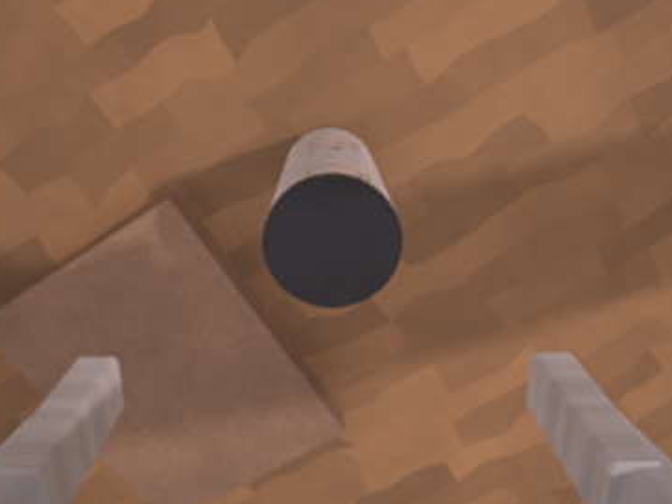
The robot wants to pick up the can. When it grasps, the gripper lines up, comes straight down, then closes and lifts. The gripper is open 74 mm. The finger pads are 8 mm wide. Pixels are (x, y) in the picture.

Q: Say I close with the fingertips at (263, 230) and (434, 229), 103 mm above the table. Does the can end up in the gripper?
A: Yes
